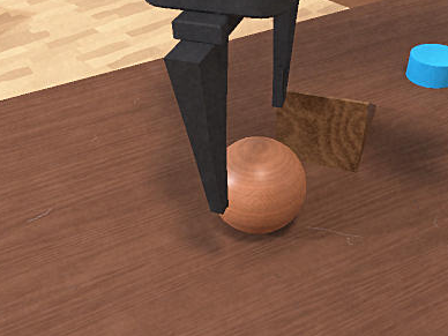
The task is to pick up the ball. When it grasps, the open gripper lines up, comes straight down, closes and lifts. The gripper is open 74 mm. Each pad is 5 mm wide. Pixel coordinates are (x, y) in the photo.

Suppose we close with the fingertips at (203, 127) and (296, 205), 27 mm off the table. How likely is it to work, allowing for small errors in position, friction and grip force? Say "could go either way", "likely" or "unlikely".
likely
